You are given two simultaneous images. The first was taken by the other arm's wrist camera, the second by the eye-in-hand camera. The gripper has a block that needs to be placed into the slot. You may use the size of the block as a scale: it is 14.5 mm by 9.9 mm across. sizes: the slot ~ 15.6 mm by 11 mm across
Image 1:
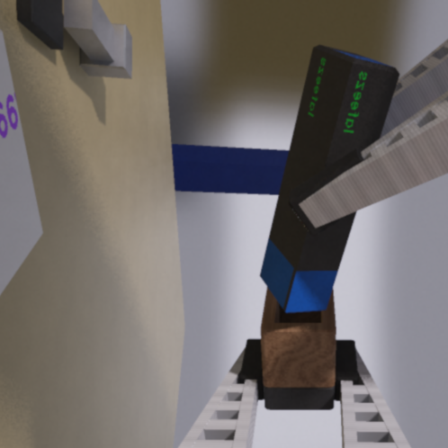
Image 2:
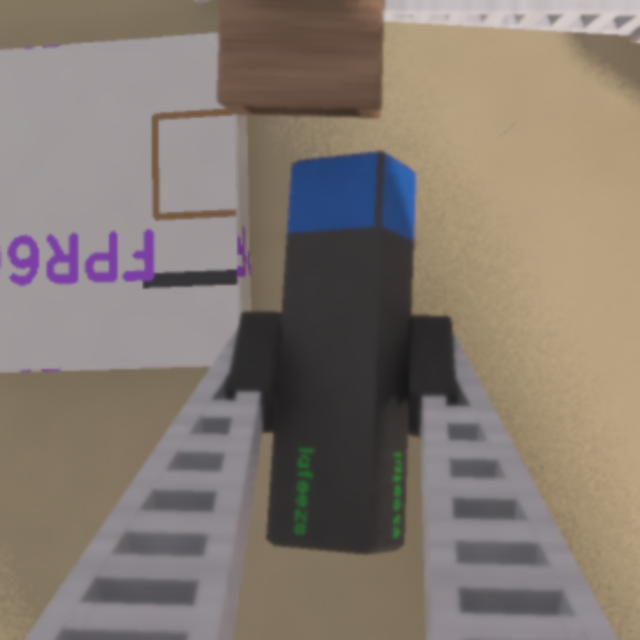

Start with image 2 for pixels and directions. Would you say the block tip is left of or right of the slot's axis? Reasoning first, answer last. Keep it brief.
Leading end at [354, 163], slot at [303, 111]
Gap along the axis ≈ 6.9 mm
Pushed straight in, it lands at [355, 113]
Its miss has a component of 52.7 px right
Scale that way ≈ 7.2 px/mm
Offset = 52.7 / 7.2 = 7.3 mm
Final answer: right
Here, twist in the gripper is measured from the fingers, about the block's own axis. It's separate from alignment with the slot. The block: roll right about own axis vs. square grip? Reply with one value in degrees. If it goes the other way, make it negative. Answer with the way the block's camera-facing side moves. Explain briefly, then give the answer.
Across its leading end, its midline runs from [314, 167] to [396, 158]
Square in the fingers, that would run from [308, 161] to [401, 165]
So it's rolled about 27° left
Final answer: -27
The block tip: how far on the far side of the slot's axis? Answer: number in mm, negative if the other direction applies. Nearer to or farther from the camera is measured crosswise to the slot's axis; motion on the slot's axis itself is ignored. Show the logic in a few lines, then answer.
Image 2: leading end at [354, 163], slot at [303, 111]
Image 1: leading end at [291, 295], slot at [299, 304]
Let g be the gap along the axis, d the offset away from image 2's camera, and s the offset to the right in image 2
s ≈ 7.3 mm
In image 2 it looks 7.0 mm out along the axis: 1.0 g + 0.09 d = 7.0
In image 1 it looks -1.8 mm across the axis (right is positive): -1.0 d - 0.08 s = -1.8
Solving: g = 6.9 mm, d = 1.2 mm
Final answer: 1.2
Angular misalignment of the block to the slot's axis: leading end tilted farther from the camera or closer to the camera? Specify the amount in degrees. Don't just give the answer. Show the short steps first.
If it were straight, the block would be seen about 88° from end-on
It's seen about 73° from end-on
Its rear end leans 88 - 73 = 15° closer to the camera, so its leading end points farther from the camera
Final answer: farther, 15°
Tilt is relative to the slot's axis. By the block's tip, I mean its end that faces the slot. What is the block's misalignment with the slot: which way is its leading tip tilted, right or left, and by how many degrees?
Right, 2 degrees
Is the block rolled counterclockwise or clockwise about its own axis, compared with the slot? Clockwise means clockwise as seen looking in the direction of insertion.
counterclockwise
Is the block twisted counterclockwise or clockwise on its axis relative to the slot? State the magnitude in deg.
counterclockwise, 27°
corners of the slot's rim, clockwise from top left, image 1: [278, 288], [321, 288], [322, 322], [274, 322]
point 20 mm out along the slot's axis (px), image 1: [298, 227]
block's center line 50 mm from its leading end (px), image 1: [355, 58]
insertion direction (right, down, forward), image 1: [0.00, 0.89, 0.47]
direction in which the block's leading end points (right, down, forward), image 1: [-0.24, 0.86, 0.44]
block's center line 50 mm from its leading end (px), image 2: [335, 544]
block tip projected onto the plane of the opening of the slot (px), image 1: [291, 321]
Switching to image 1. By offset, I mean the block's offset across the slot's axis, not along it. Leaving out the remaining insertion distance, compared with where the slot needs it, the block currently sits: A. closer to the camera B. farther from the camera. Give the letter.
A
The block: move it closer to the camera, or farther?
Farther
